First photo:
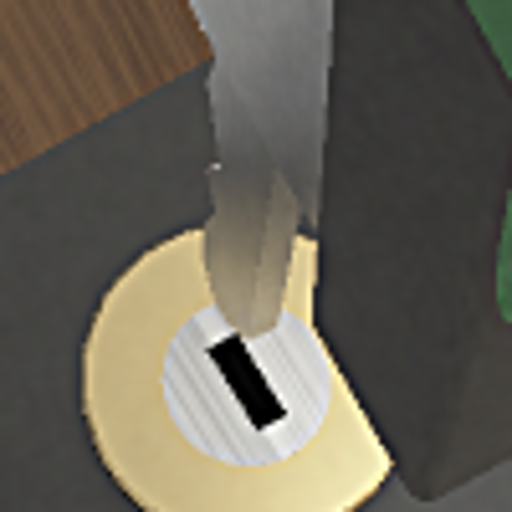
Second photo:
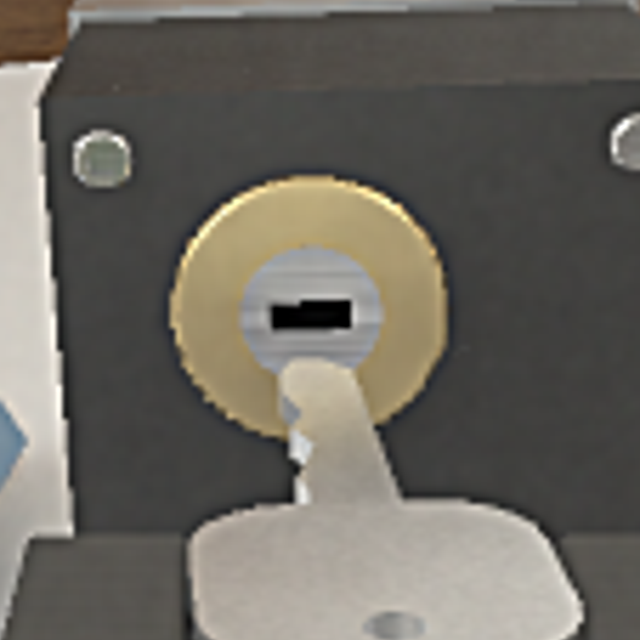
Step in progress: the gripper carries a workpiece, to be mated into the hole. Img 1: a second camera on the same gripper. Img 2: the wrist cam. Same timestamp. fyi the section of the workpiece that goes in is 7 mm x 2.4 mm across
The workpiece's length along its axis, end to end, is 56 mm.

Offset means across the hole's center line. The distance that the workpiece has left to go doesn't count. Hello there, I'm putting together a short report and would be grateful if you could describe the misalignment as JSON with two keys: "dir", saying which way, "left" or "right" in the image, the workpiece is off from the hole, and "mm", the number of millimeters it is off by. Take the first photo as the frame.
{"dir": "left", "mm": 1.0}

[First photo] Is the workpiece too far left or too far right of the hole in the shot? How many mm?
Left, 1.0 mm

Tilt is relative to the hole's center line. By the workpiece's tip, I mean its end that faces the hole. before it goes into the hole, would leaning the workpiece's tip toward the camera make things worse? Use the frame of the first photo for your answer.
no

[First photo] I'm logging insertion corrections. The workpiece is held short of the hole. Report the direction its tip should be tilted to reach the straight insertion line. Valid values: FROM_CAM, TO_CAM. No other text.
TO_CAM

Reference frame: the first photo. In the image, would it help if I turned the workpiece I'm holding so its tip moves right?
Yes
